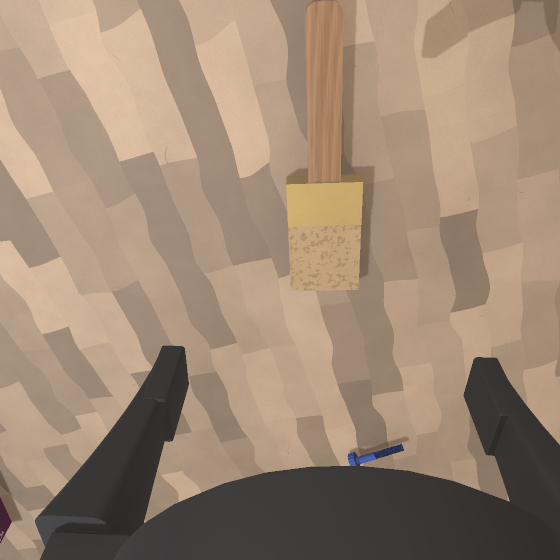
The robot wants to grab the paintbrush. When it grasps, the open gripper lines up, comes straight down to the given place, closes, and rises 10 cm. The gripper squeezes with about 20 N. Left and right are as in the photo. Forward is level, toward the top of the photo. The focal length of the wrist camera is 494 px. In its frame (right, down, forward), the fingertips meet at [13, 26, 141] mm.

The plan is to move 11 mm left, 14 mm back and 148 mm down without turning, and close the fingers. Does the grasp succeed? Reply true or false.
false

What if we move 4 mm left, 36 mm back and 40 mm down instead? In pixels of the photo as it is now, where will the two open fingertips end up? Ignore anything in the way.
[205, 366] and [409, 374]

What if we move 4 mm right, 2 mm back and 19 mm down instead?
[211, 332] and [461, 341]

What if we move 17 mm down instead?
[197, 330] and [451, 339]

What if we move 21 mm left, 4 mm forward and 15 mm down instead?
[129, 320] and [387, 329]
